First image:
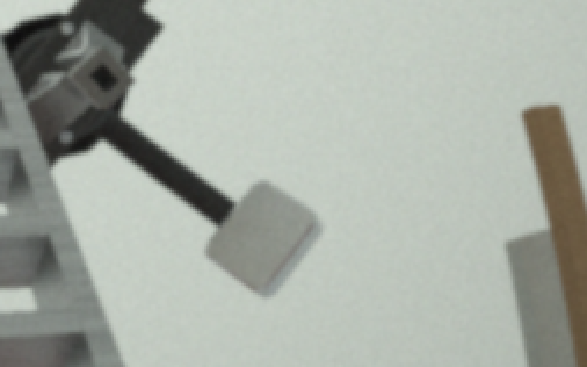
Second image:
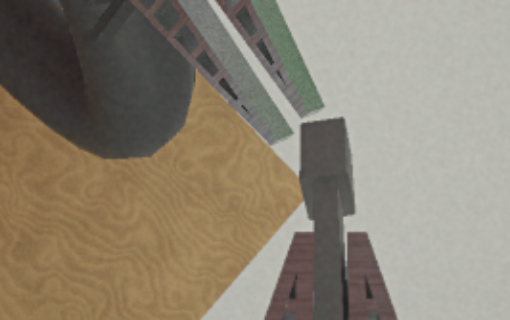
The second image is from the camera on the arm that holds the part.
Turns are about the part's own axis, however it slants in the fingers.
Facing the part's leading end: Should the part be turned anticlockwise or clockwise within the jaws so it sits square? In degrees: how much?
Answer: anticlockwise, 9°
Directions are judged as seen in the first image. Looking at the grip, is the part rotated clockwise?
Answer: yes
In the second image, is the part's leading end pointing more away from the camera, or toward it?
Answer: away
